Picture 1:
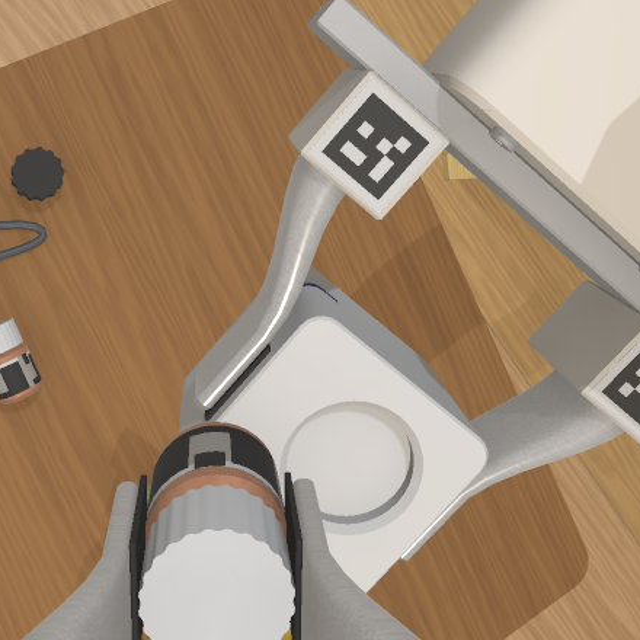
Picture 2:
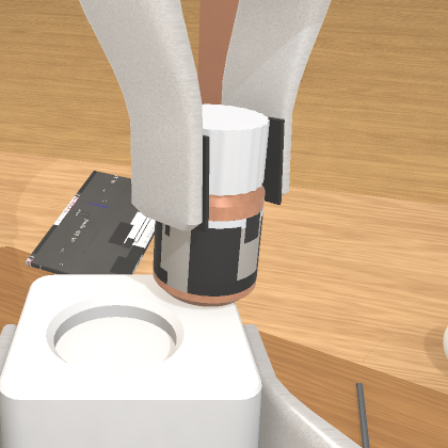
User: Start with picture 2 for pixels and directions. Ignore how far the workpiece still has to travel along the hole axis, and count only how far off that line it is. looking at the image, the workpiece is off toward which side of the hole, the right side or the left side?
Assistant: the right side
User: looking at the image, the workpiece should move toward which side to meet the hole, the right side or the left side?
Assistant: the left side
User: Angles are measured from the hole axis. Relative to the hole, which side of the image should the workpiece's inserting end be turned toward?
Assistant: Right
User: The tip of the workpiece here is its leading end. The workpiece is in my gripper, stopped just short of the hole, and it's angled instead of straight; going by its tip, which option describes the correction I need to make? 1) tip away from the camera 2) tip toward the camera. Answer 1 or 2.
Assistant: 2
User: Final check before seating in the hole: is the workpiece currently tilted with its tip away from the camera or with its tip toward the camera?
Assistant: It is tilted with its tip 2° away from the camera.
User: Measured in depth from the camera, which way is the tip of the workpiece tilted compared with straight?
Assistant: Away from the camera
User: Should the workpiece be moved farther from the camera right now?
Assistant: No
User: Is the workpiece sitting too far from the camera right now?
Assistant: Yes
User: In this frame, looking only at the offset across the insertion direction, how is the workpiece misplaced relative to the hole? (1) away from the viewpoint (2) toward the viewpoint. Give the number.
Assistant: 1
